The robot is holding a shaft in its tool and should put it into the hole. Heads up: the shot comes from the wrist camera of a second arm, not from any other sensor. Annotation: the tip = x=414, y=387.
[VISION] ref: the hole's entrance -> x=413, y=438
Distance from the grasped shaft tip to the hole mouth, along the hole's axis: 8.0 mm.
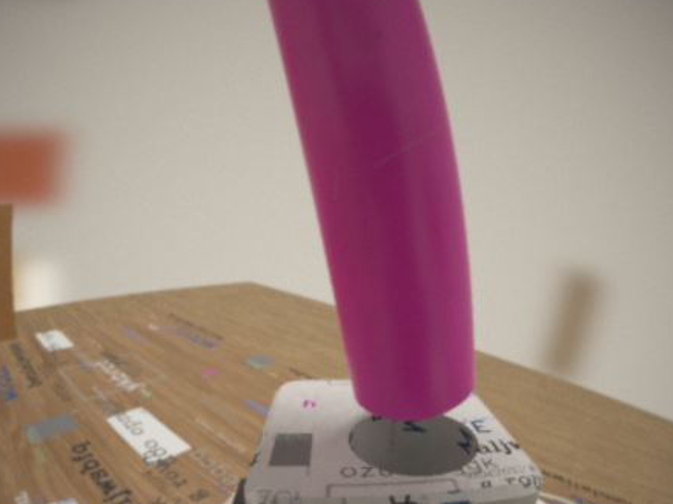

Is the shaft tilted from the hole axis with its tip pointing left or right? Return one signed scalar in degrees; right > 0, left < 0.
8.1
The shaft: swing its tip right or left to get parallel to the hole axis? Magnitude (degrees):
8.1° left
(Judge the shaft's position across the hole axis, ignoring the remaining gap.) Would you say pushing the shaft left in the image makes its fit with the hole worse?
Yes
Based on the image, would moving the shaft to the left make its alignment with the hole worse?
Yes
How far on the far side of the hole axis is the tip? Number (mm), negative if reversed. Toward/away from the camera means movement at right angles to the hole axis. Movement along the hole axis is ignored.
4.6
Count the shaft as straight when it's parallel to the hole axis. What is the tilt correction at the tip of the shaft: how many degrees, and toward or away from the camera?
11.0° toward the camera
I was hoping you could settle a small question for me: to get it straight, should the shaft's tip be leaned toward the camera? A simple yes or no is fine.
Yes
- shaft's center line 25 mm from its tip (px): x=396, y=250
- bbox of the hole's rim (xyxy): [348, 409, 478, 476]
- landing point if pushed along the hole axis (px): x=411, y=426
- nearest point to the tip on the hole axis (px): x=417, y=397
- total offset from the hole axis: 4.6 mm
